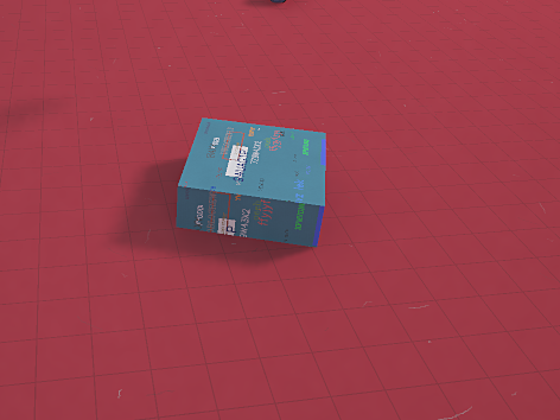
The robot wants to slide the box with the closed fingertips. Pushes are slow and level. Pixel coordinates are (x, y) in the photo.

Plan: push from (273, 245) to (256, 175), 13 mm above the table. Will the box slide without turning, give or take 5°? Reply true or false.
true
